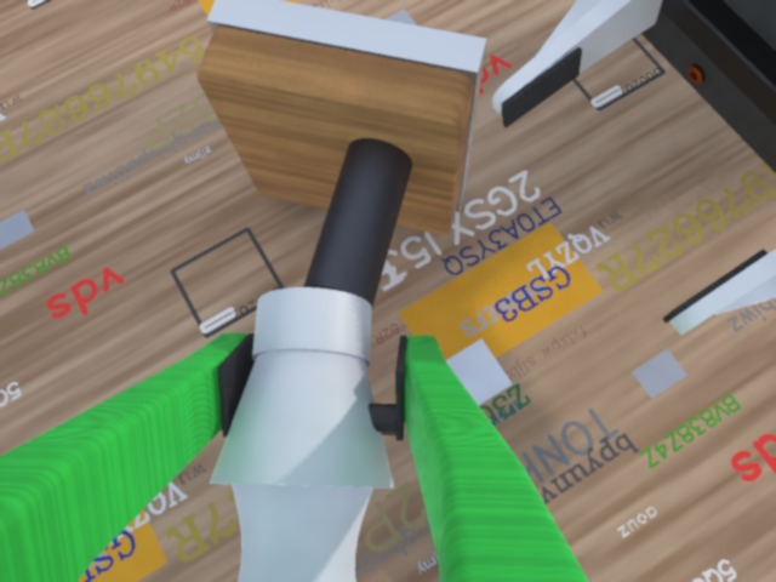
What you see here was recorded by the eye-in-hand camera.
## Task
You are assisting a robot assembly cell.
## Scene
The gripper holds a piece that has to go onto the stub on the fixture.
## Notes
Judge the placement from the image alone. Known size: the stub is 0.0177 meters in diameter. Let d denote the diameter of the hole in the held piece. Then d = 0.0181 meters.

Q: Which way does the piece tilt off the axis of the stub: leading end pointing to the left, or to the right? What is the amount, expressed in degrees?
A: left, 13°
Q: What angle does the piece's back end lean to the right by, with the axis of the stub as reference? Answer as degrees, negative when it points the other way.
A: 13
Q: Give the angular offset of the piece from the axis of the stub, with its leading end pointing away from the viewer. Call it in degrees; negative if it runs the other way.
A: 3
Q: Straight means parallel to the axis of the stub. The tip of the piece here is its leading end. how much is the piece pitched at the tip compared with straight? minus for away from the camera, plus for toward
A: -3°
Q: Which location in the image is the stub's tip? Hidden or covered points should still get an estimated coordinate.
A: (337,299)
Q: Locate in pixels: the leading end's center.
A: (315,305)
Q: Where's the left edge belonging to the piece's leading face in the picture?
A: (257,300)
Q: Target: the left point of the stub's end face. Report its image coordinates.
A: (302,288)
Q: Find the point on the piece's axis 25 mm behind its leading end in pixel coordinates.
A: (308,409)
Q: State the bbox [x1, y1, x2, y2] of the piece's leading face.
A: [258, 287, 371, 320]
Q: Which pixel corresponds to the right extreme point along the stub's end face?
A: (371,309)
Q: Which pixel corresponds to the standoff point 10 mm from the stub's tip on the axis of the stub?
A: (325,337)
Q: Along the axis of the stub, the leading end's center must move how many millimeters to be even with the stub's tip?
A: 3.2 mm
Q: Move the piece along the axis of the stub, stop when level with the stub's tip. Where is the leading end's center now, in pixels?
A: (319,292)
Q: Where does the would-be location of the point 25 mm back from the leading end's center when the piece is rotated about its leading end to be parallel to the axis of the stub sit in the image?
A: (284,405)
